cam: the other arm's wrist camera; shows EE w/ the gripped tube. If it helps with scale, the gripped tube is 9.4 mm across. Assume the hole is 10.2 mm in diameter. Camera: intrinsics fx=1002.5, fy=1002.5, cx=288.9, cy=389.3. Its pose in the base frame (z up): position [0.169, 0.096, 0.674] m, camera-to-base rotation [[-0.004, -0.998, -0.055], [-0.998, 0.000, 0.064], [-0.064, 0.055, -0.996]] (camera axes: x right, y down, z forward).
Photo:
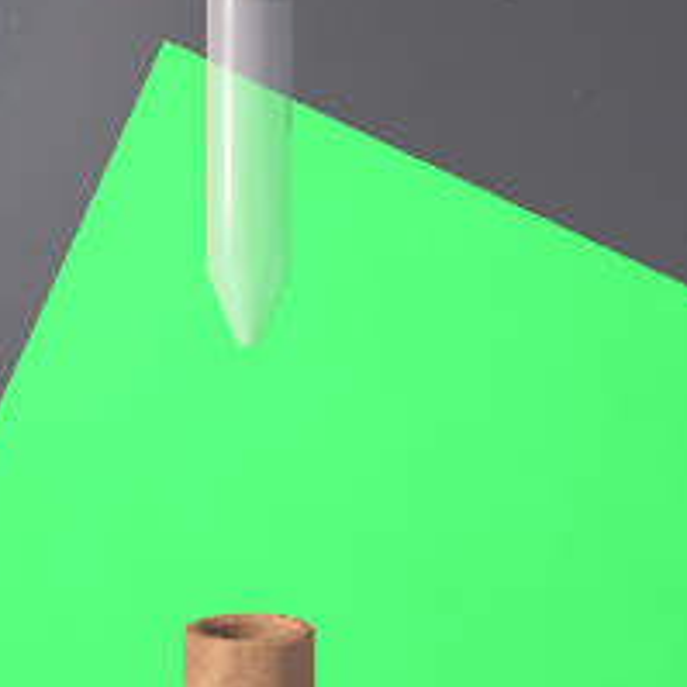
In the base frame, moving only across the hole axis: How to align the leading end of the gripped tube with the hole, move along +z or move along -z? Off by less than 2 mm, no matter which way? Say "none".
none
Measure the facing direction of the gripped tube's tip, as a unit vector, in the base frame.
[-1.00, 0.00, 0.06]
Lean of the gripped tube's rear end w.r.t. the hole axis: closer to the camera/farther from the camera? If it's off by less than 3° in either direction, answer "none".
none
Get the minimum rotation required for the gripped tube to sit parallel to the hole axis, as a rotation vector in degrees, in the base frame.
[0, 0, 0]
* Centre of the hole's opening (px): (249, 626)
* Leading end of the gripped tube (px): (249, 346)
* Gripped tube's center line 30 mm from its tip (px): (249, 80)
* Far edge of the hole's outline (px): (249, 616)
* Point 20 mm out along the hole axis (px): (249, 449)
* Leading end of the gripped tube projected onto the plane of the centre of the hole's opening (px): (249, 626)
